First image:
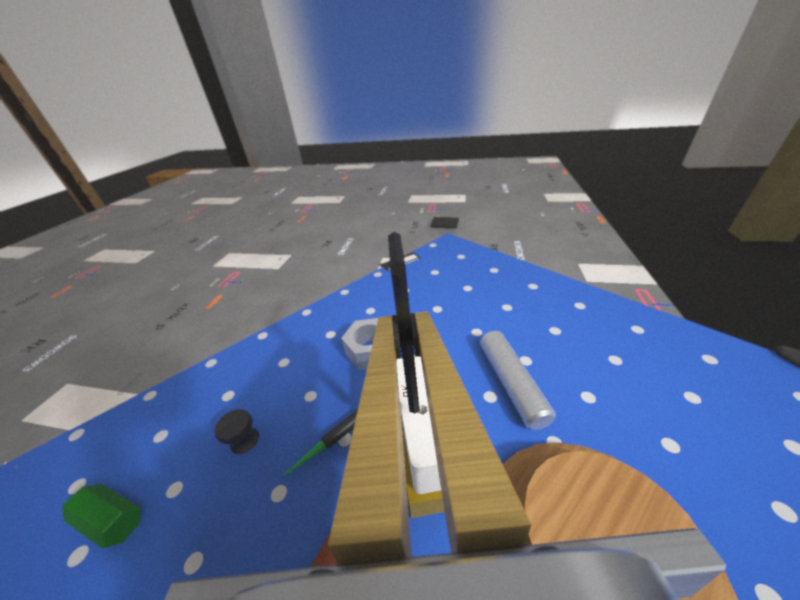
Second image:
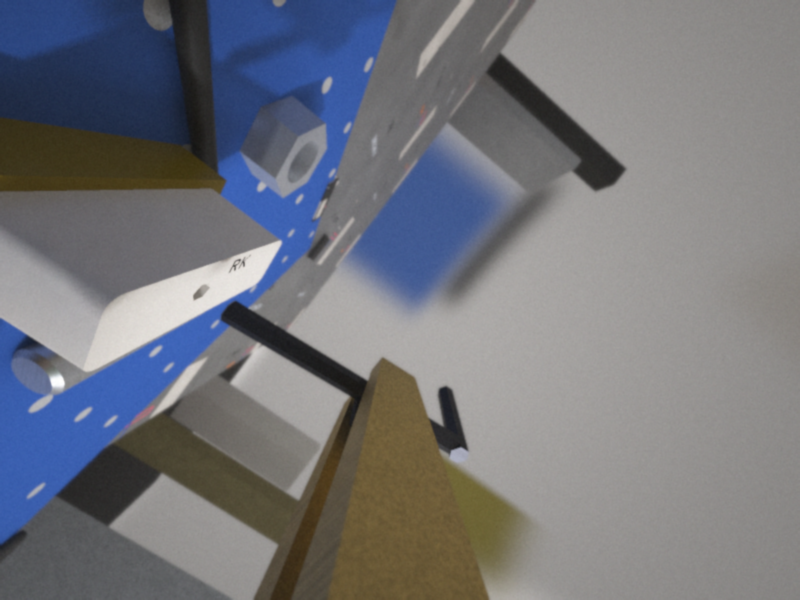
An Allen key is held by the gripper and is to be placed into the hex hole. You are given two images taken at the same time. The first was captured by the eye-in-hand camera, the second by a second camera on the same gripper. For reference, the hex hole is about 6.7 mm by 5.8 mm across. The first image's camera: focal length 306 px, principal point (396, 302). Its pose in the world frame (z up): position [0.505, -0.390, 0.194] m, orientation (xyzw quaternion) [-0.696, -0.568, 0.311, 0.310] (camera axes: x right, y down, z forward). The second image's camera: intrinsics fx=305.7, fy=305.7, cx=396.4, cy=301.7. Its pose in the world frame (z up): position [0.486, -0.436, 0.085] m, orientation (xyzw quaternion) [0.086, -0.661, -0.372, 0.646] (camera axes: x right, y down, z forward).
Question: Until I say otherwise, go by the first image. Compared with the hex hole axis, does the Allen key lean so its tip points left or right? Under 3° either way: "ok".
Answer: ok
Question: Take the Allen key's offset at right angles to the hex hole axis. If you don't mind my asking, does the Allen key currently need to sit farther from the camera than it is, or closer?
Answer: farther
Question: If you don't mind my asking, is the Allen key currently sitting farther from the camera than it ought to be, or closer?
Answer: closer
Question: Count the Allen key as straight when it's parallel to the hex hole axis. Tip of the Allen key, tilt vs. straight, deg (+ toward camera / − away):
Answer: 6°
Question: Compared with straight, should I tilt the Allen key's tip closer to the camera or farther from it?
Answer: Farther from the camera.
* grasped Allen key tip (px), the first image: (414, 409)
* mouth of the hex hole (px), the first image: (422, 409)
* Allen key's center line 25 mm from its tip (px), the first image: (410, 372)
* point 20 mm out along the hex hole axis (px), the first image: (420, 386)
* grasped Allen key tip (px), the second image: (226, 309)
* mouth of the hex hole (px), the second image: (201, 291)
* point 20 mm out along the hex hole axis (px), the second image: (262, 333)
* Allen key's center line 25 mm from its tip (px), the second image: (310, 359)
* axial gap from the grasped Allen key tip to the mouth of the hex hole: 10.4 mm
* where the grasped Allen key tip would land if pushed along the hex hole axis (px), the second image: (192, 285)
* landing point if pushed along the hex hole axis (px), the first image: (415, 420)
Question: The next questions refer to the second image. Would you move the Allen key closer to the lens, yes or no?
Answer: No
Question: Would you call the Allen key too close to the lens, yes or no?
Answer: Yes
